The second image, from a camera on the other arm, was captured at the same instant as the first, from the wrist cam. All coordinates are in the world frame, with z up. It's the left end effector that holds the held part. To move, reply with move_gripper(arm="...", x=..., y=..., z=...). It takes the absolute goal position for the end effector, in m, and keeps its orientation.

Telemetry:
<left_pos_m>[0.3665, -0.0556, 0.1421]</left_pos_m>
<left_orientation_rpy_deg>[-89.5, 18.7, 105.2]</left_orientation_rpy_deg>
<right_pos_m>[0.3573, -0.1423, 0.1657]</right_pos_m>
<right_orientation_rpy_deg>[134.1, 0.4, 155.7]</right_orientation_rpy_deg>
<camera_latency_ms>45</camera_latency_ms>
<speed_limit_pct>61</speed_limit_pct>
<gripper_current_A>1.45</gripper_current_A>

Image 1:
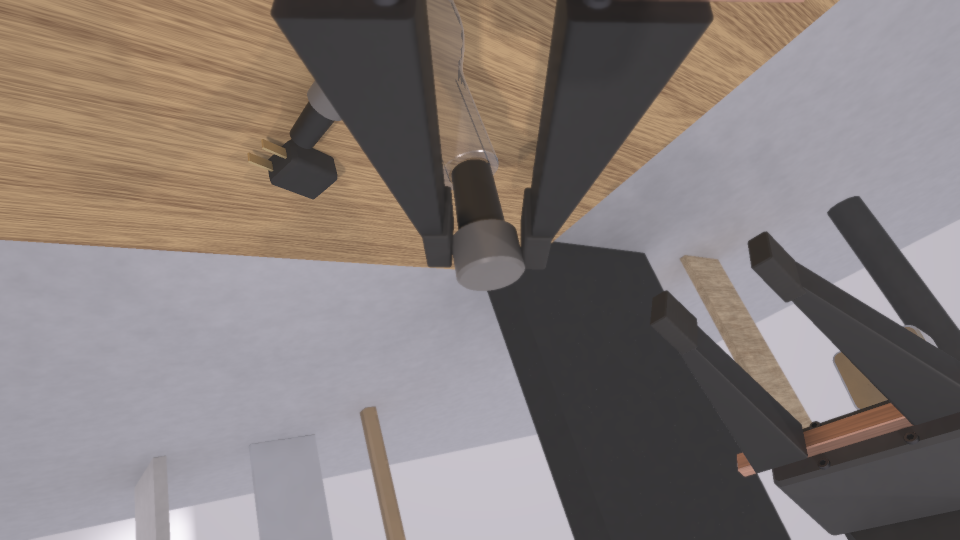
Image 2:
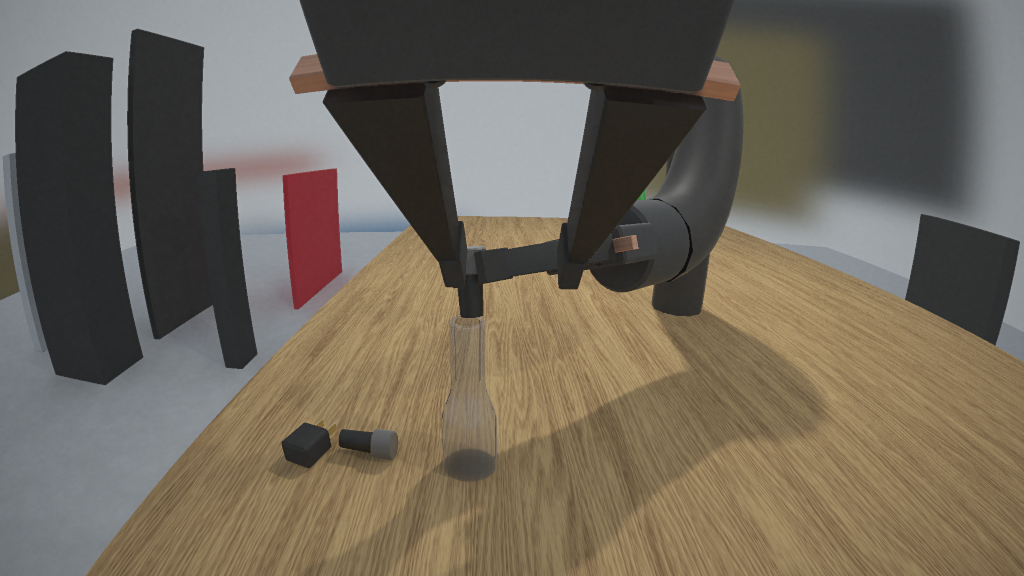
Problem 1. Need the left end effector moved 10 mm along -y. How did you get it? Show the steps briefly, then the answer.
Now at [0.3665, -0.0556, 0.1421]
Move by [0.0000, -0.0100, 0.0000]
x: 0.3665 + 0.0000 = 0.3665
y: -0.0556 - 0.0100 = -0.0656
z: 0.1421 + 0.0000 = 0.1421
Answer: move_gripper(arm="left", x=0.3665, y=-0.0656, z=0.1421)
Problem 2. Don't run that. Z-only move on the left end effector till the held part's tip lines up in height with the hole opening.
move_gripper(arm="left", x=0.3665, y=-0.0556, z=0.1391)
